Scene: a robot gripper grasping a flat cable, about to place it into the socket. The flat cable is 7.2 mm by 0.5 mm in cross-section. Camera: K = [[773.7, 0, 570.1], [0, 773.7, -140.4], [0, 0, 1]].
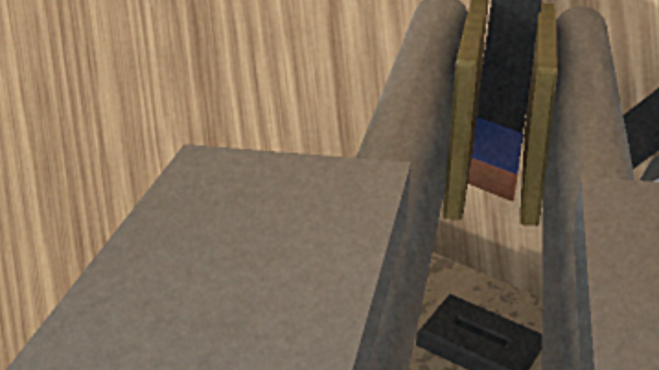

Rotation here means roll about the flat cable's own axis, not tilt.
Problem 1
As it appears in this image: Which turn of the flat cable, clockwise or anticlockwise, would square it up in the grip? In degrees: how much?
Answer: 25° anticlockwise

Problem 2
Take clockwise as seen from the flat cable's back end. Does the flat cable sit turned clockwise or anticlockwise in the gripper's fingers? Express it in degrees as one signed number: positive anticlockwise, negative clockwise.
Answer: -25

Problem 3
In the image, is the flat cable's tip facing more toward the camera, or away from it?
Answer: Away
